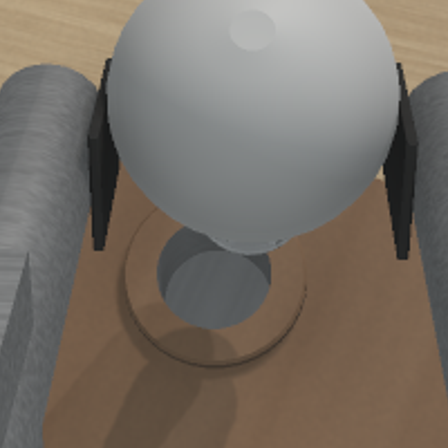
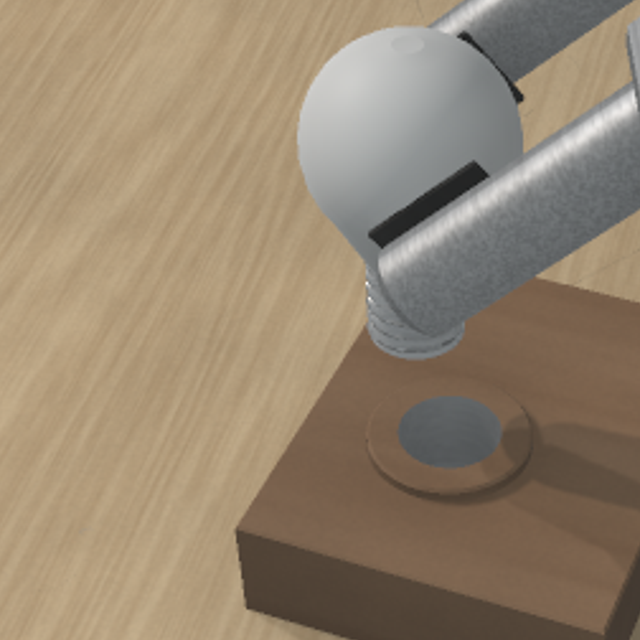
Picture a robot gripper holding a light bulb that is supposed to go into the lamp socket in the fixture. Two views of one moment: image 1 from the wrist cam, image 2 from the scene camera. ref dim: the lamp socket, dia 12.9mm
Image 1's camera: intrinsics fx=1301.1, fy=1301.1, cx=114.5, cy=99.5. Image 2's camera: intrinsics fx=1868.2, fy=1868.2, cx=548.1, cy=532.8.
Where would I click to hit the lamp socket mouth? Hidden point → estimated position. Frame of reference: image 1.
[213, 272]
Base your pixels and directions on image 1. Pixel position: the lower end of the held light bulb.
[249, 202]
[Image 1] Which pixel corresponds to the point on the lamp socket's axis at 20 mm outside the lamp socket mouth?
[204, 213]
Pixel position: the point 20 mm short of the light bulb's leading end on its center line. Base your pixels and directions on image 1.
[250, 127]
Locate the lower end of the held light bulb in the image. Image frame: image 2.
[417, 330]
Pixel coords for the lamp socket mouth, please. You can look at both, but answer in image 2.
[449, 431]
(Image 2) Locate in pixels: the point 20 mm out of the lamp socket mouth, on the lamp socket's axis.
[448, 308]
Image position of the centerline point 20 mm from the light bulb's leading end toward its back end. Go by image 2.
[412, 193]
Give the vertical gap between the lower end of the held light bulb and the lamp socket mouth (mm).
13
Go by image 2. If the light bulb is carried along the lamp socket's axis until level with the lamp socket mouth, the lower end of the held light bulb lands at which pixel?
[419, 408]
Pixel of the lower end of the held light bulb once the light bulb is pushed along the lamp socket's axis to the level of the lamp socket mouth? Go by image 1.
[251, 242]
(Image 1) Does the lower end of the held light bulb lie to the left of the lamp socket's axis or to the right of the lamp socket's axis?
right
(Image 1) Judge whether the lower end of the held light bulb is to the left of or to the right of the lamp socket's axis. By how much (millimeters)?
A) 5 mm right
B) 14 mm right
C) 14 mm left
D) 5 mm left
A
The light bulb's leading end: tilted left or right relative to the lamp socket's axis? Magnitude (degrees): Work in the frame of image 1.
1° left
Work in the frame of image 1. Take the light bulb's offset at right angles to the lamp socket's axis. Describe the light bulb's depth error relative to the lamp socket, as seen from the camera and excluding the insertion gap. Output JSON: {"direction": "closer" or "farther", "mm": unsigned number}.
{"direction": "farther", "mm": 3}
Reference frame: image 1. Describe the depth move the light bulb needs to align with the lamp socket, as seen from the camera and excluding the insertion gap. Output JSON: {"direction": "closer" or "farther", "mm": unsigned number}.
{"direction": "closer", "mm": 3}
